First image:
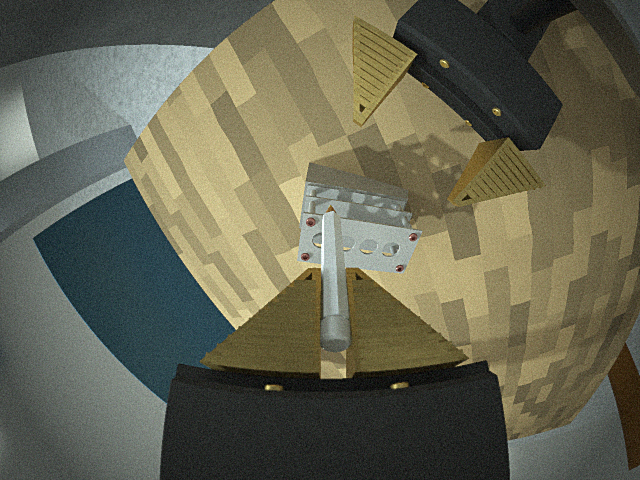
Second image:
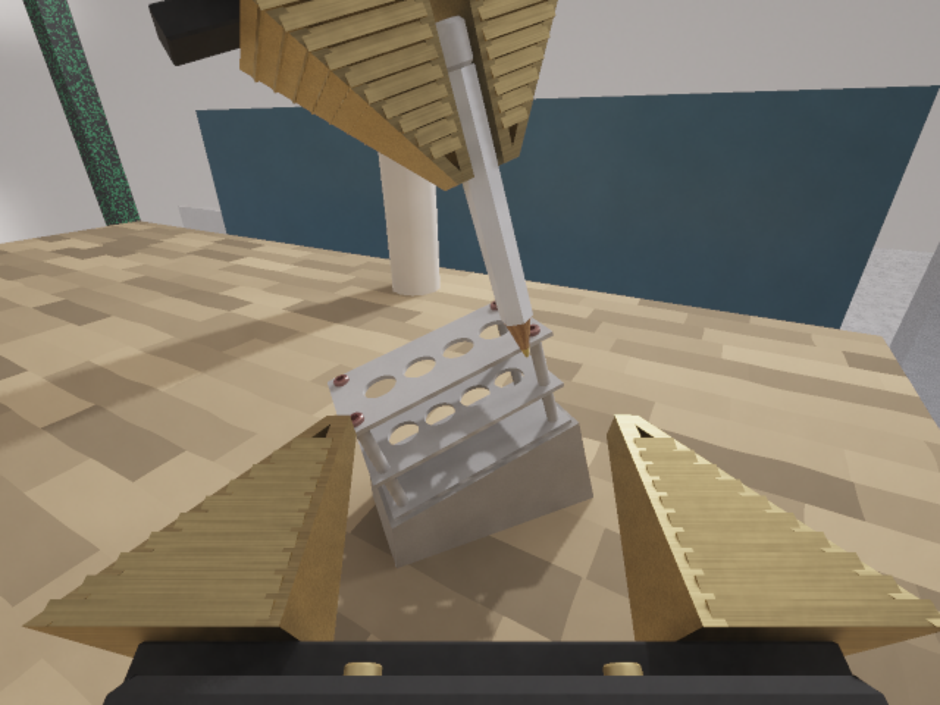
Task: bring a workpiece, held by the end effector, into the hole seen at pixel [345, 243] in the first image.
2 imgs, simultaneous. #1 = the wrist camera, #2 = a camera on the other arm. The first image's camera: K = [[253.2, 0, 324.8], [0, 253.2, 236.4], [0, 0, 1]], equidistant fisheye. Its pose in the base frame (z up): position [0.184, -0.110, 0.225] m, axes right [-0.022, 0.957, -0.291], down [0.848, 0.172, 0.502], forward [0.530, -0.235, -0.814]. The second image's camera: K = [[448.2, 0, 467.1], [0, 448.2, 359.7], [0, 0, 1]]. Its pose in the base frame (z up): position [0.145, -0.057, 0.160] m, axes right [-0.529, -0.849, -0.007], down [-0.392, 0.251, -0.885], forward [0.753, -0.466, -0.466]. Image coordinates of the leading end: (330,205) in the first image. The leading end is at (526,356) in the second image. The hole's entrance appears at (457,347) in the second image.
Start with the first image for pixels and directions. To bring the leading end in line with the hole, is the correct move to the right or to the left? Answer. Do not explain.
Right
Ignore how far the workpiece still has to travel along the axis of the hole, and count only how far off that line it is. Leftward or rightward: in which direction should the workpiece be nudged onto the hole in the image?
Rightward
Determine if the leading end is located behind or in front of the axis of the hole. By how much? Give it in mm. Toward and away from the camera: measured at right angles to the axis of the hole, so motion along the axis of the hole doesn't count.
In front, 31 mm
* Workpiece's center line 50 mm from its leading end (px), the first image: (332,257)
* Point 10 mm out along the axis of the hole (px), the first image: (346,252)
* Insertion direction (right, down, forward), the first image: [0.00, -0.57, 0.82]
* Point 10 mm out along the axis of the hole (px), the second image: (449,326)
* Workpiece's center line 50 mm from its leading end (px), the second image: (490,215)
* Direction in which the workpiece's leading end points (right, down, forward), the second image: [0.28, 0.79, 0.55]
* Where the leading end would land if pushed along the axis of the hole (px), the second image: (527,360)
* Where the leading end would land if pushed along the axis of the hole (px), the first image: (330,204)
